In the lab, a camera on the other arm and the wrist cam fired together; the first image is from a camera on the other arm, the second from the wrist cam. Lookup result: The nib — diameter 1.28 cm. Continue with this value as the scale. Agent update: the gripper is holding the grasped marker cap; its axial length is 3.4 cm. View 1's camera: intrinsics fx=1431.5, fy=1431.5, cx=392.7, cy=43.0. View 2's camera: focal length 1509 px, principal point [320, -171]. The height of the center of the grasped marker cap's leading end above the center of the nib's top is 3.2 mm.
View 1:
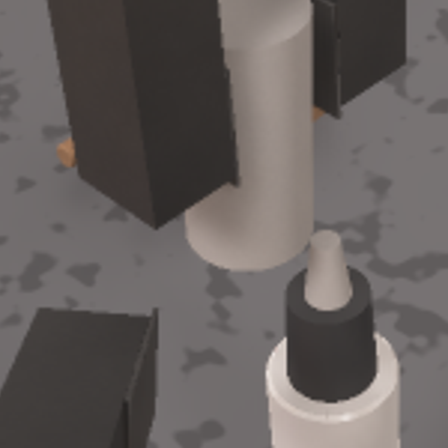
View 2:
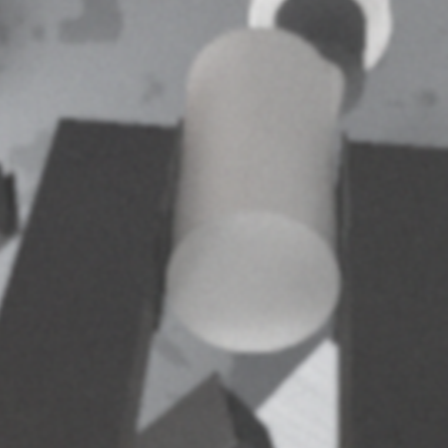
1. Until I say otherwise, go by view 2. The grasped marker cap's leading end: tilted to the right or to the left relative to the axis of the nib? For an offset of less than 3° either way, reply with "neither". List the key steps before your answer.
Leading end at [259, 87]
30 mm back along its center line: [253, 256]
If it were straight, that would be at [244, 249]
The difference has a component of 9.9 px to the right
At about 10.42 px/mm, that's 9.9 / 10.42 = 1.0 mm
Its rear end leans asin(1.0 / 30) = 2° that way, so its leading end points to the left
Answer: neither
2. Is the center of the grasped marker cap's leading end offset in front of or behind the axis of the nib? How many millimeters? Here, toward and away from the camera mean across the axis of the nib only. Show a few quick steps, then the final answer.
View 2: leading end at [259, 87], nib at [317, 125]
View 1: leading end at [250, 228], nib at [325, 239]
Let g be the gap along the axis, d the offset away from view 2's camera, and s the offset to the right in view 2
s ≈ -7.0 mm
In view 2 it looks -4.1 mm out along the axis: 0.53 g + 0.85 d + 0.03 s = -4.1
In view 1 it looks 2.0 mm out along the axis: 0.73 g - 0.48 d + 0.48 s = 2.0
Solving: g = 3.1 mm, d = -6.5 mm
Answer: In front, 6.5 mm
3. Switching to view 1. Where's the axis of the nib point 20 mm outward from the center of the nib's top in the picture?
[319, 119]
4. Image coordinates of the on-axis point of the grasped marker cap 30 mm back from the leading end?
[242, 36]
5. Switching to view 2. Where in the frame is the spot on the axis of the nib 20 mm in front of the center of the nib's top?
[315, 227]
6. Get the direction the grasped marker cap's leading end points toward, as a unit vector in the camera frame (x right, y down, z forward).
[-0.02, -0.38, 0.92]
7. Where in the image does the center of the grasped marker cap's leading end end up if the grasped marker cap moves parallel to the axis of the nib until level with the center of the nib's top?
[260, 73]
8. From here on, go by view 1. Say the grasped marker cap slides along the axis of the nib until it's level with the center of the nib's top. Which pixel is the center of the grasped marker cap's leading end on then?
[251, 246]
